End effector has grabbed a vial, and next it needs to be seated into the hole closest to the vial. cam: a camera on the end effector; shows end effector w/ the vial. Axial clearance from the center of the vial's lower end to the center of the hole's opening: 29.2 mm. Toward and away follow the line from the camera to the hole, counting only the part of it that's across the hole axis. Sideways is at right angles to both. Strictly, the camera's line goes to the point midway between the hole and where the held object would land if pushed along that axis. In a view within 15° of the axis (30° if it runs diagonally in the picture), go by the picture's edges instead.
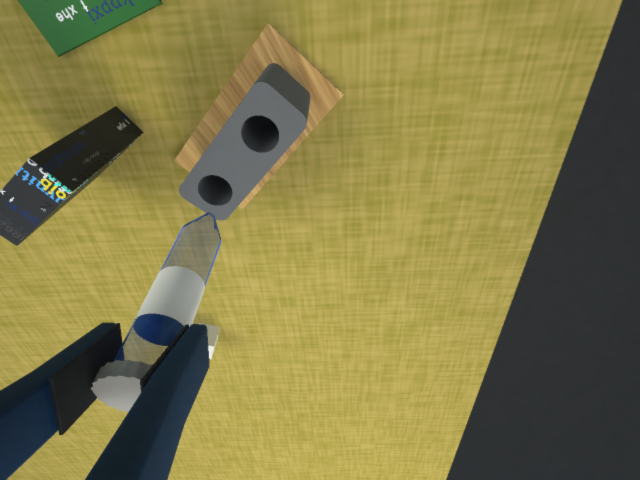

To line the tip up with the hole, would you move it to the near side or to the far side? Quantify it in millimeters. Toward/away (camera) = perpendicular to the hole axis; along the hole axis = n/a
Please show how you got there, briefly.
Tip at (210, 216), hole at (215, 190)
Gap along the axis ≈ 29.2 mm
Pushed straight in, it lands at (223, 190)
Its miss has a component of 3.9 px to the near side
Scale that way ≈ 1.39 px/mm
Offset = 3.9 / 1.39 = 2.8 mm
Answer: 2.8 mm to the far side
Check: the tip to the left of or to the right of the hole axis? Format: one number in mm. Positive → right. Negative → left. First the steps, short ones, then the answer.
Tip at (210, 216), hole at (215, 190)
Gap along the axis ≈ 29.2 mm
Pushed straight in, it lands at (223, 190)
Its miss has a component of 6.8 px right
Scale that way ≈ 1.73 px/mm
Offset = 6.8 / 1.73 = 3.9 mm
Answer: 3.9
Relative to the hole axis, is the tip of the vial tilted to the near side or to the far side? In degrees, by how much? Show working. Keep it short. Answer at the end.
If it were straight, the vial would be seen about 37° from end-on
It's seen about 40° from end-on
Its rear end leans 40 - 37 = 3° to the far side, so its tip points to the near side
Answer: 3 deg to the near side
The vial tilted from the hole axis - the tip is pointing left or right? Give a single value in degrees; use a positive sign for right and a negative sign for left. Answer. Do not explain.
-2
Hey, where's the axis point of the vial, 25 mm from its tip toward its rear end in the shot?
(197, 246)
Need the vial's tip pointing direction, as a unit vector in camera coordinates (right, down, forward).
[0.03, -0.64, 0.77]
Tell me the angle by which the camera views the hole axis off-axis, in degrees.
33
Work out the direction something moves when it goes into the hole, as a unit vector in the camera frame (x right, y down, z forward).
[0.03, -0.59, 0.81]
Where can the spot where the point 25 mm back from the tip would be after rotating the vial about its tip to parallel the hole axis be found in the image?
(196, 243)
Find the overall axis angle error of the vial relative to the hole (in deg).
4
